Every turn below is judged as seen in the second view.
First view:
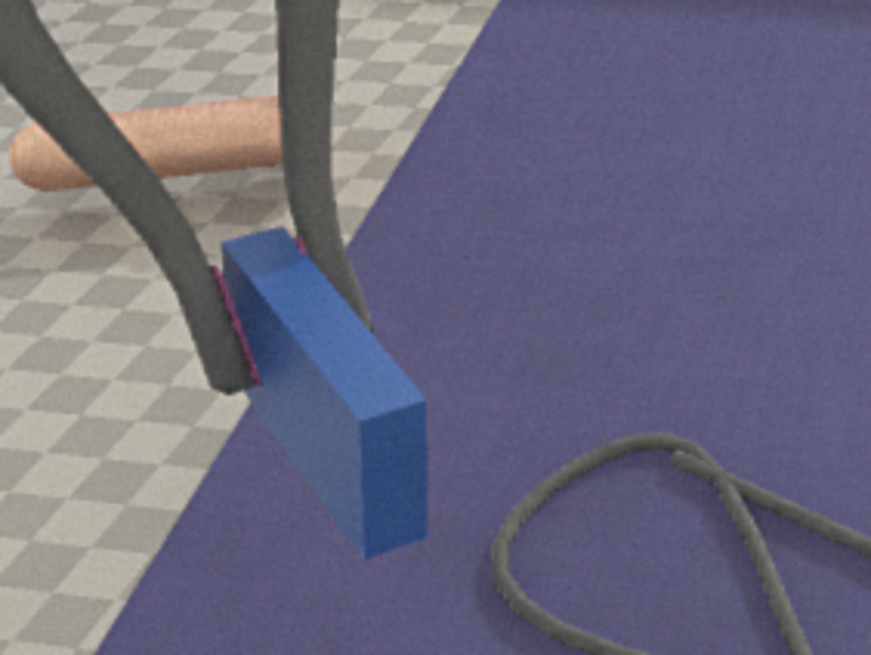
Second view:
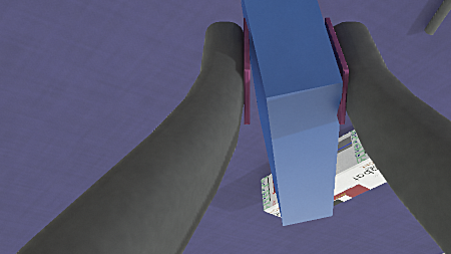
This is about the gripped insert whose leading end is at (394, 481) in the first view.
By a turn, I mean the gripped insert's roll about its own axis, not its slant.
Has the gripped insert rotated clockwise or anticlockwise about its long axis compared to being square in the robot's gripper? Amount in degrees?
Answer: Anticlockwise, 10°

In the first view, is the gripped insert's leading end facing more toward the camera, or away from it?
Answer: Toward

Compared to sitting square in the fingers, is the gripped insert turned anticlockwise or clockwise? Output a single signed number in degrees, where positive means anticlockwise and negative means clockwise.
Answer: 10
